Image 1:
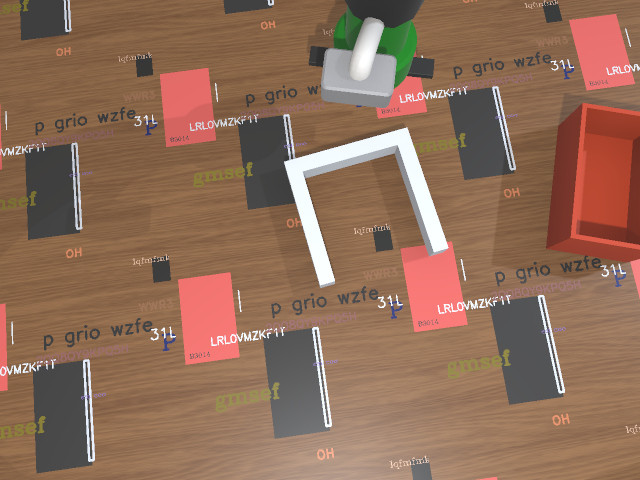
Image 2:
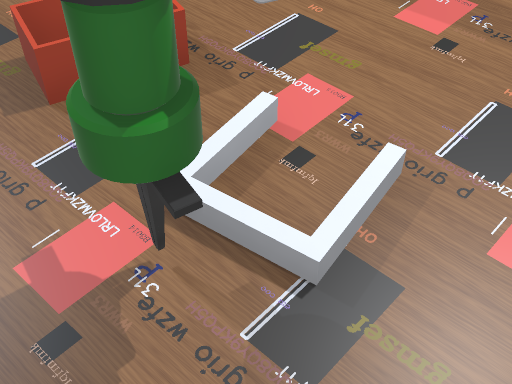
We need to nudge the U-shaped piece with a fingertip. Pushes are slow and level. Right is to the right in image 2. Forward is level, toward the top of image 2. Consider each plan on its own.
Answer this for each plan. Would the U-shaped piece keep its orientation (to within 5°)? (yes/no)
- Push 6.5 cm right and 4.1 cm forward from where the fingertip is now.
yes
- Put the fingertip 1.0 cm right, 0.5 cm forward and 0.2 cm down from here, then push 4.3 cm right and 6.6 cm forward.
no
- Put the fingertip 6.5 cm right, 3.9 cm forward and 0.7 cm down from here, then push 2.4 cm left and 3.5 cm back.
yes
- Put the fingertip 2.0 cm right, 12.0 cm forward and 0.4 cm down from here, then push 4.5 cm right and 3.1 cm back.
no
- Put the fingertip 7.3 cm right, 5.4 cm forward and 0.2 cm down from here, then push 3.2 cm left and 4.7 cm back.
yes
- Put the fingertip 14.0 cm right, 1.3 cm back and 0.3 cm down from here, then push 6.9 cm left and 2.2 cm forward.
no
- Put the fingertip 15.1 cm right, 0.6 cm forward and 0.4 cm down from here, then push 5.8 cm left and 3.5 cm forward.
yes
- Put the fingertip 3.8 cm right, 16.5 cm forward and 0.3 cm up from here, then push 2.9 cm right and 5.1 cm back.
no
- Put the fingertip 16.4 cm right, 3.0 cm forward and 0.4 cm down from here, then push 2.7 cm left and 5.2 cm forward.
no
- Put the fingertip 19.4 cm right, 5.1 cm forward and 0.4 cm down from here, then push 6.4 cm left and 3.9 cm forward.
no
